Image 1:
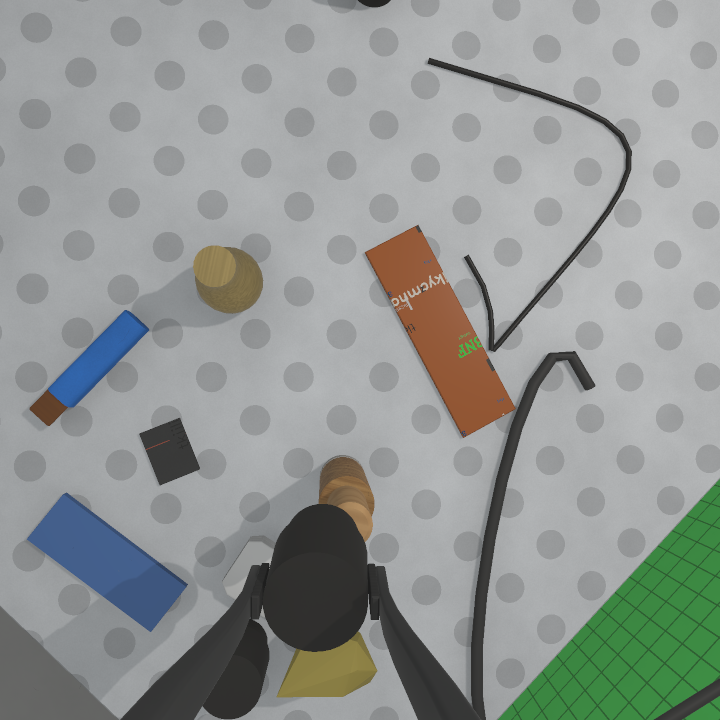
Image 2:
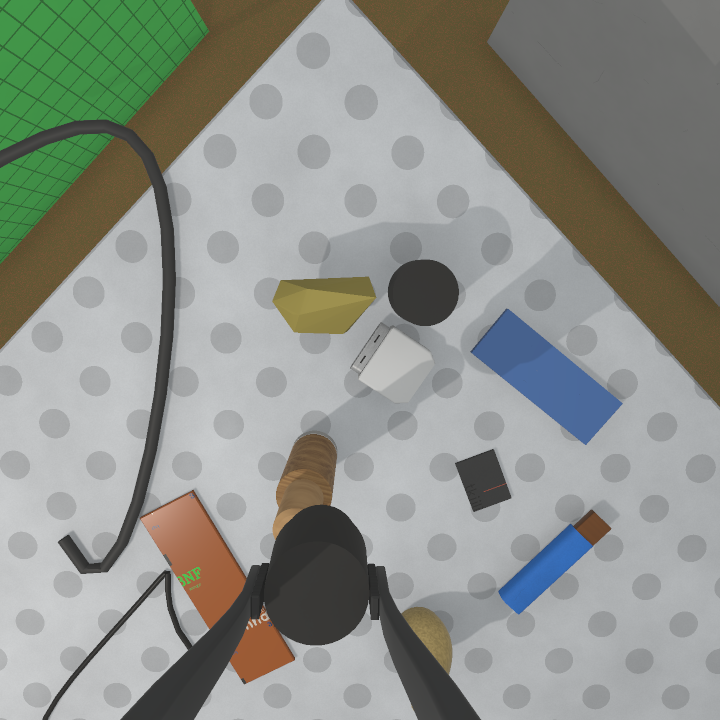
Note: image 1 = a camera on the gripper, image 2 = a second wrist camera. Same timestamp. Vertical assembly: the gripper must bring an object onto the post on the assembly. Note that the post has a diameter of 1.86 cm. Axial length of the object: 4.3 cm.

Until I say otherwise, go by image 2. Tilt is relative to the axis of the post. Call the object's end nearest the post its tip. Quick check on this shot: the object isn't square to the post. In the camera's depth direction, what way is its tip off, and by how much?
Away from the camera, 8°
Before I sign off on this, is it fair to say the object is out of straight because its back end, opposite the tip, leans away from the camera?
No
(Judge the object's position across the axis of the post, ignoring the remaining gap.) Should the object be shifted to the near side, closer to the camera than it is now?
No
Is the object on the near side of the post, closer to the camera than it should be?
Yes
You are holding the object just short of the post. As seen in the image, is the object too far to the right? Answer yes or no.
Yes
